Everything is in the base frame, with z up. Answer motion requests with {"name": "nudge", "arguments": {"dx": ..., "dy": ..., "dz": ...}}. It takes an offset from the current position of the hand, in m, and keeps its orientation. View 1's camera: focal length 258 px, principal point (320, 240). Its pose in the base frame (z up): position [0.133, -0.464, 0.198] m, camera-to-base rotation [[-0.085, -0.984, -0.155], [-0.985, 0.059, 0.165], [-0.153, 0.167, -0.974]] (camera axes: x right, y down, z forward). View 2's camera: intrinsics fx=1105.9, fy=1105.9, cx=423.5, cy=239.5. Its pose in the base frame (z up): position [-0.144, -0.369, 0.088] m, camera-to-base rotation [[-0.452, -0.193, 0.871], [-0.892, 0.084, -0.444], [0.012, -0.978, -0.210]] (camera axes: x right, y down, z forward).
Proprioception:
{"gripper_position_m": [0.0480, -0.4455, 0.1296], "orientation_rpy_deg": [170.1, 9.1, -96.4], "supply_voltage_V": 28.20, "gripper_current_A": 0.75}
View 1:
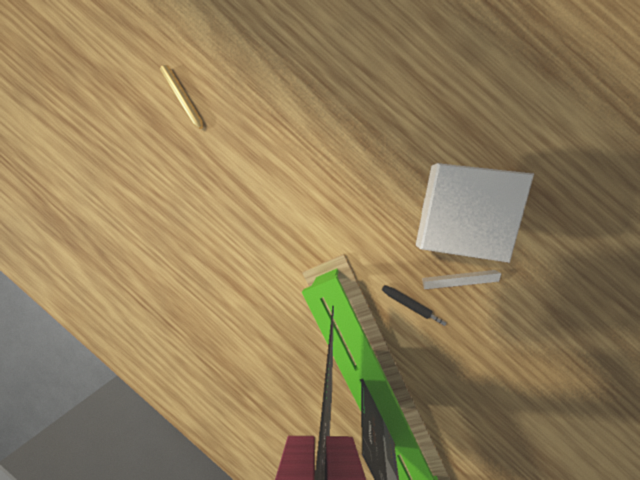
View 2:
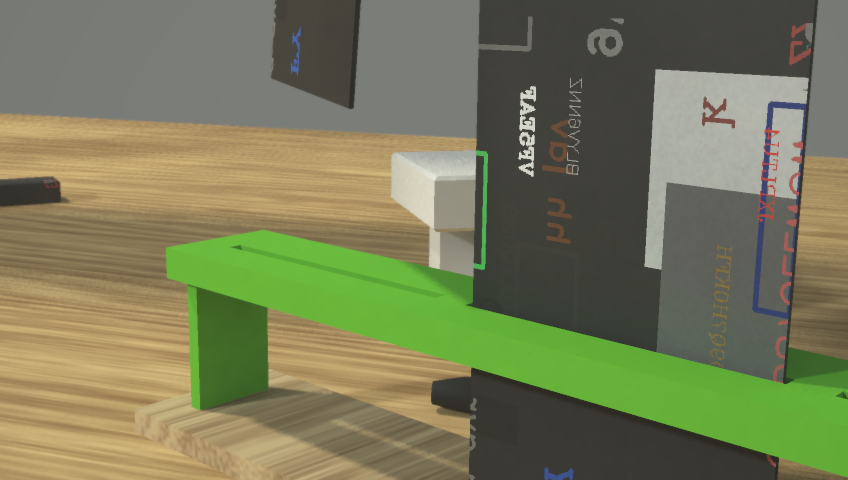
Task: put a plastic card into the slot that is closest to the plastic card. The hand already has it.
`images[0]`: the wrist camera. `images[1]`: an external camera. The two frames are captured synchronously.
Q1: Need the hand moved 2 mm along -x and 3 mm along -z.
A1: {"name": "nudge", "arguments": {"dx": -0.0020, "dy": 0.0000, "dz": -0.0030}}

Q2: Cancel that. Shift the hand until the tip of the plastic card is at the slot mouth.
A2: {"name": "nudge", "arguments": {"dx": -0.0081, "dy": -0.0008, "dz": -0.0323}}
